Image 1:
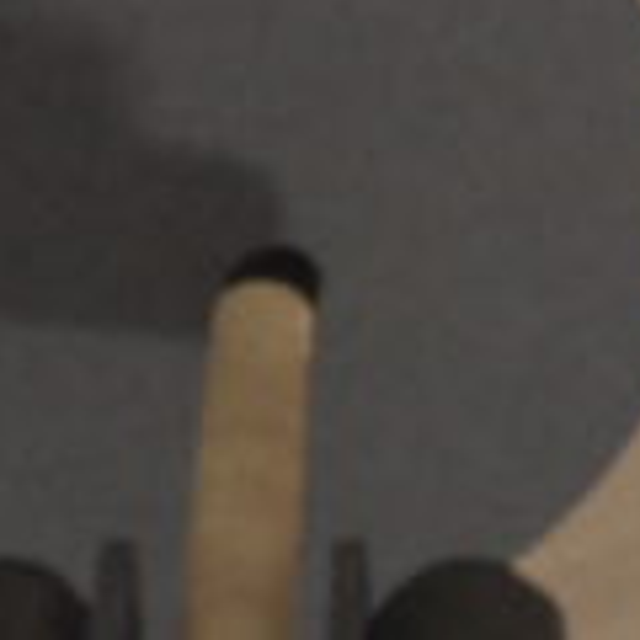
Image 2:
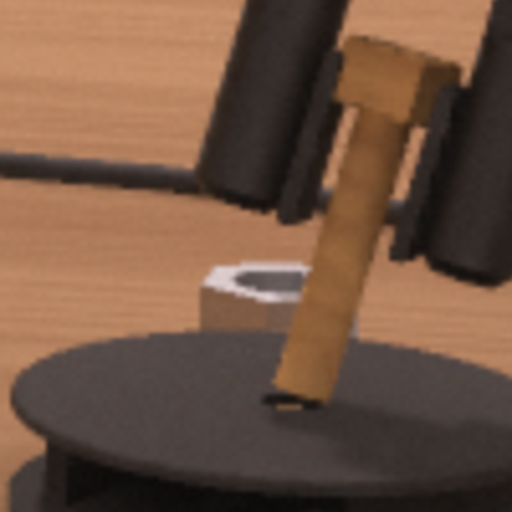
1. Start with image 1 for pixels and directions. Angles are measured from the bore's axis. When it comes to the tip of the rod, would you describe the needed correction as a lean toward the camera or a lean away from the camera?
Away

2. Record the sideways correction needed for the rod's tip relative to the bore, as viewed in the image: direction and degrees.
Left, 13°

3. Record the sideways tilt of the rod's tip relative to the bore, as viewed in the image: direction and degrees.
Right, 13°

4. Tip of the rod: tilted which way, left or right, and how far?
13° to the right

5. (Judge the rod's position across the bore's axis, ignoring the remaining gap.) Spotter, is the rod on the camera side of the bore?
No

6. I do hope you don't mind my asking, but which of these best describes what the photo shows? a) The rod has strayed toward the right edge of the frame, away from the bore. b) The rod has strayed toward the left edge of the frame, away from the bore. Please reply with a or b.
b

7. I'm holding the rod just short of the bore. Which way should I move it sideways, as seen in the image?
Right.
